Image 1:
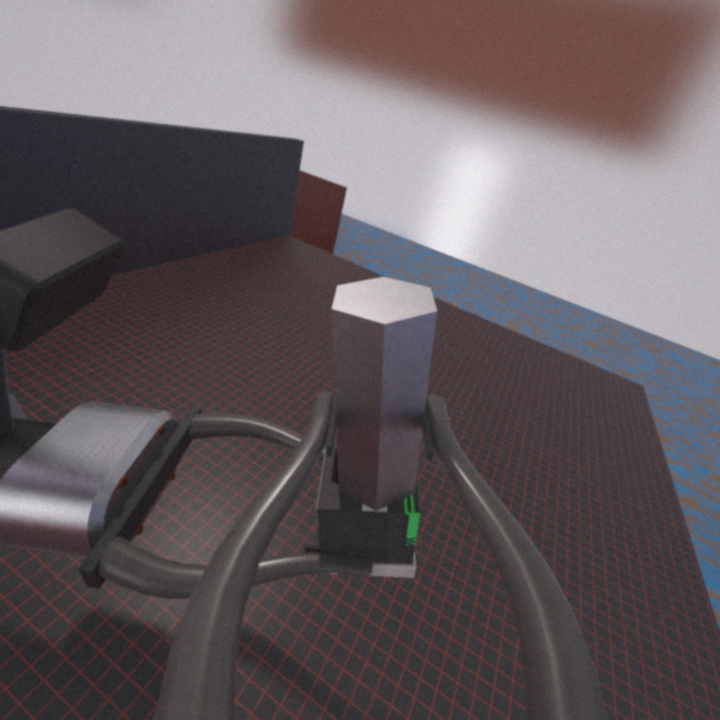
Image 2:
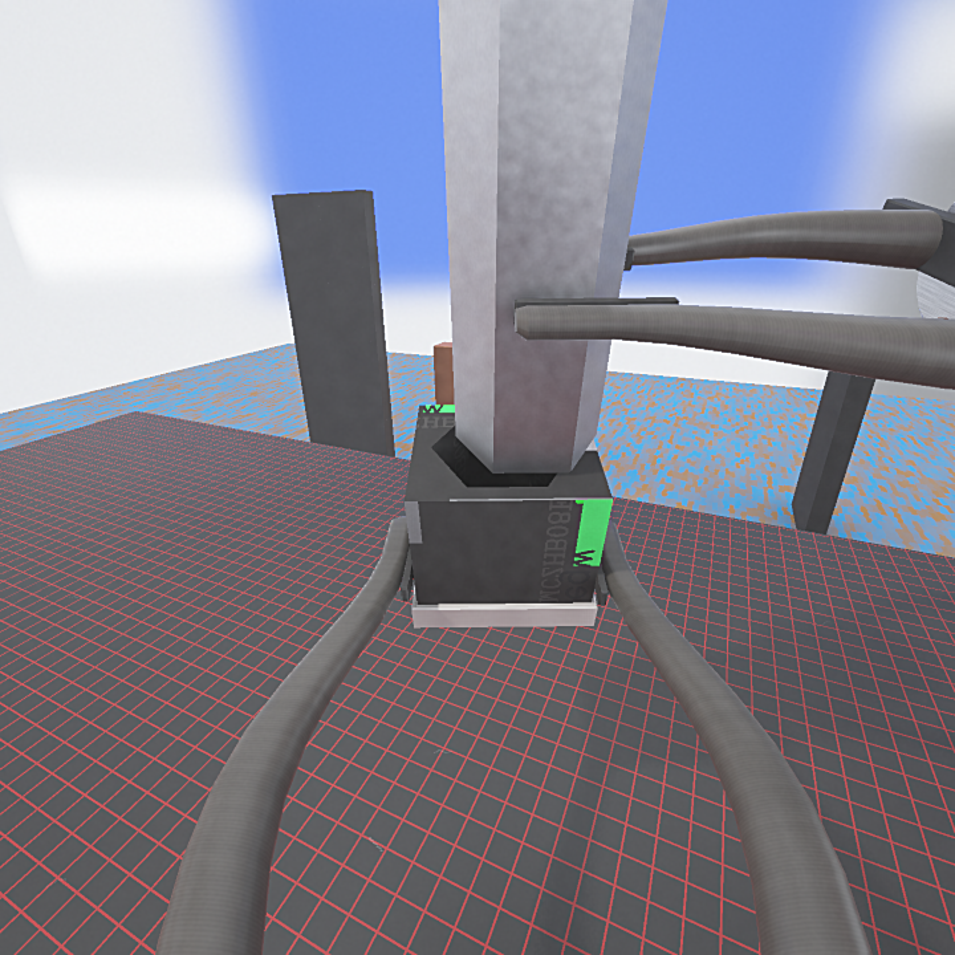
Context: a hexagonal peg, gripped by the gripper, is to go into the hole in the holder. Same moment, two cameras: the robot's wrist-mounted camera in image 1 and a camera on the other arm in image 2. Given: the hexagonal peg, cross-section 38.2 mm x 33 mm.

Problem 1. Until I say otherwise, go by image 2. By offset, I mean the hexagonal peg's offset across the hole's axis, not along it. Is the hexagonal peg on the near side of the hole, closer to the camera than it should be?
No

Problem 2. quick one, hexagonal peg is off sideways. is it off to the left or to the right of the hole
to the right
